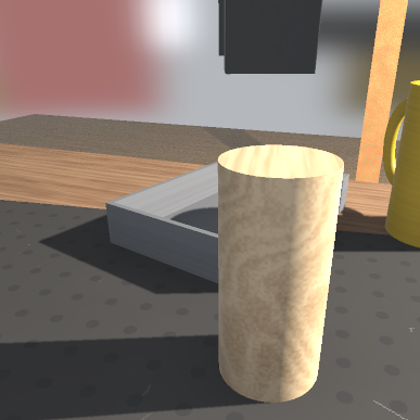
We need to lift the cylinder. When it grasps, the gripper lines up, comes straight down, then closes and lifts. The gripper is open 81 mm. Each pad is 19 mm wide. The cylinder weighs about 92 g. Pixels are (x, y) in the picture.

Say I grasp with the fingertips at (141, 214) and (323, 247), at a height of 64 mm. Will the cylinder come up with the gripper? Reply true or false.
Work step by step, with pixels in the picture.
Way in: a finger hits the cylinder at (339, 160).
Answer: false
